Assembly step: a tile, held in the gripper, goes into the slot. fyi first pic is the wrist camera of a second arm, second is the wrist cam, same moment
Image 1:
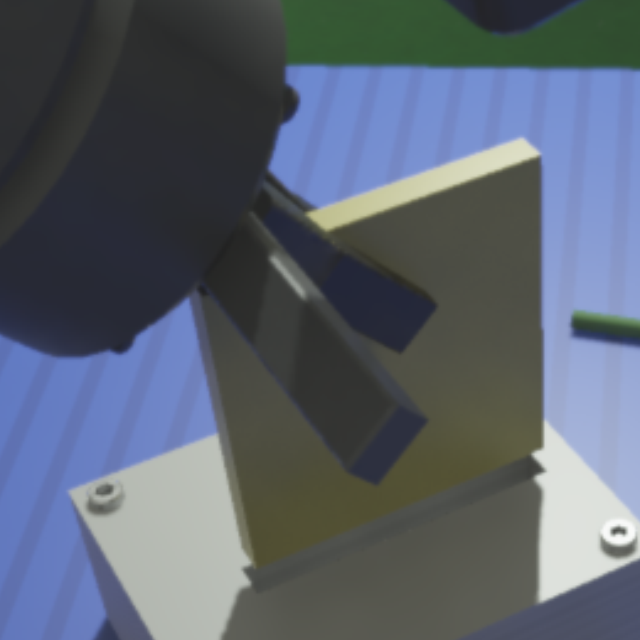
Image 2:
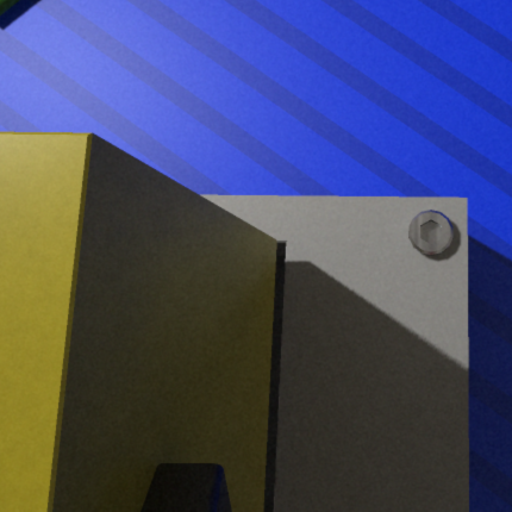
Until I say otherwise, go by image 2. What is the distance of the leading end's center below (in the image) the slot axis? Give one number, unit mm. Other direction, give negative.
-0.1
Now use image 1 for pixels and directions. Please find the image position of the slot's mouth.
x=397, y=518
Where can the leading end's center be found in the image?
x=396, y=498
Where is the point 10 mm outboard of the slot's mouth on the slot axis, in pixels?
x=393, y=477
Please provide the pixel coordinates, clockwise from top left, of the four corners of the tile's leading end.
x=242, y=549, x=527, y=431, x=544, y=449, x=256, y=570
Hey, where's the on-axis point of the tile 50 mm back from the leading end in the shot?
x=371, y=258
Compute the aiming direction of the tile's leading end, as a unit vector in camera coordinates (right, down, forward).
[0.04, 0.66, 0.75]
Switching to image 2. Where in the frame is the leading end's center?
x=245, y=452
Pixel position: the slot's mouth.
x=252, y=447
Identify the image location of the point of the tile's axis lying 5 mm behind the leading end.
x=235, y=459
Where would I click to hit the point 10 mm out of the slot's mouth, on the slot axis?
x=235, y=460
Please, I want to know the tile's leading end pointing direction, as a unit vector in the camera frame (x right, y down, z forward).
[-0.01, 0.21, 0.98]
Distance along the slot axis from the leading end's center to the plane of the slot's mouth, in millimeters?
5.0 mm
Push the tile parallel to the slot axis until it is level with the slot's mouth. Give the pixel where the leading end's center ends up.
x=253, y=446
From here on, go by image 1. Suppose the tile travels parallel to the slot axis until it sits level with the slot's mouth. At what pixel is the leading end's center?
x=398, y=518
